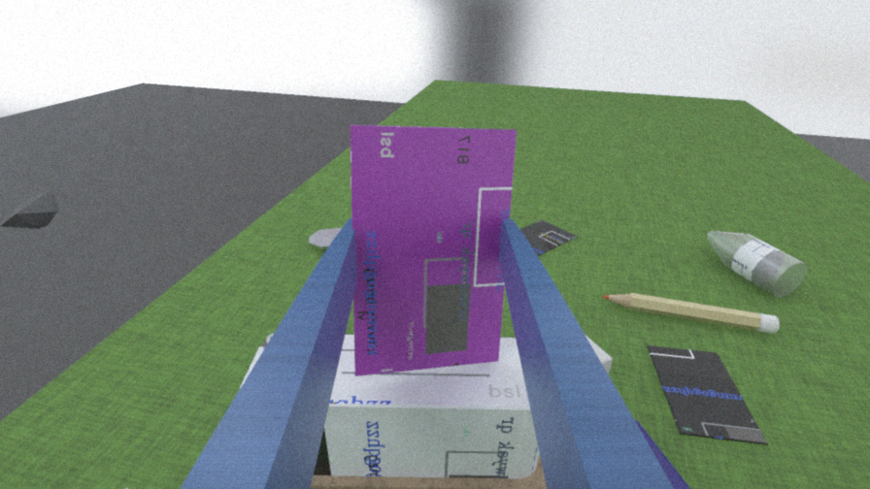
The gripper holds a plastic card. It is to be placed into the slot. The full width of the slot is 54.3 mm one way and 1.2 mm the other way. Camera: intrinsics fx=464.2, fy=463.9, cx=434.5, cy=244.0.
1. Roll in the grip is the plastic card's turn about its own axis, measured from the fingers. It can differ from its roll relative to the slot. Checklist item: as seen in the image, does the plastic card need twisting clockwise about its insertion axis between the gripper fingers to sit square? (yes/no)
Yes

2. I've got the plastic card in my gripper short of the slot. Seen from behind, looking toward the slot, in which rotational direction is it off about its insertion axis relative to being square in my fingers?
Counter-clockwise

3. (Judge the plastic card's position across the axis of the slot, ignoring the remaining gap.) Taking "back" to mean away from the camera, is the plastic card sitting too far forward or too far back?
too far back

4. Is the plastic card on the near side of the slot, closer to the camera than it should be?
No

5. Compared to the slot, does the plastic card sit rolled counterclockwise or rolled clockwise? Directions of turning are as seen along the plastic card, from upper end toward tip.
Counterclockwise

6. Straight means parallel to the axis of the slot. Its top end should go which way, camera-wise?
Toward the camera.

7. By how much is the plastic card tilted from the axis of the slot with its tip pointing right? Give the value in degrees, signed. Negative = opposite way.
-1

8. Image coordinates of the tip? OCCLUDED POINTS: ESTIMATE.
(429, 368)

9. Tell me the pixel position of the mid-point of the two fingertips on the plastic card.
(431, 236)

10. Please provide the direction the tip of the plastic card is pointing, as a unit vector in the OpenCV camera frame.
[-0.03, 0.96, 0.28]

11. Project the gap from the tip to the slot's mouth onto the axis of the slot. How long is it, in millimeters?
2.0 mm

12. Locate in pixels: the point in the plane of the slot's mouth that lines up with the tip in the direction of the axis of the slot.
(429, 372)

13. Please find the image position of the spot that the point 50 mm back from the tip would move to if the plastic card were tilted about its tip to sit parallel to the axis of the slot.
(431, 251)

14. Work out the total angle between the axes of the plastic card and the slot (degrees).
14 degrees
